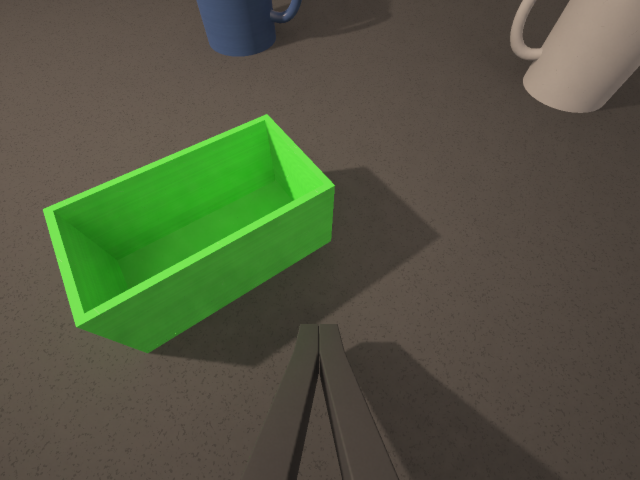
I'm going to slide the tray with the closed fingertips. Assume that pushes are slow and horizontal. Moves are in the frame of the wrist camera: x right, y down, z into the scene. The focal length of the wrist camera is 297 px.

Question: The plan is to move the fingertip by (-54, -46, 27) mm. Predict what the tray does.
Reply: It slides along with almost no turn.

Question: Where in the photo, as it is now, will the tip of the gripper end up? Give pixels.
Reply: (230, 245)
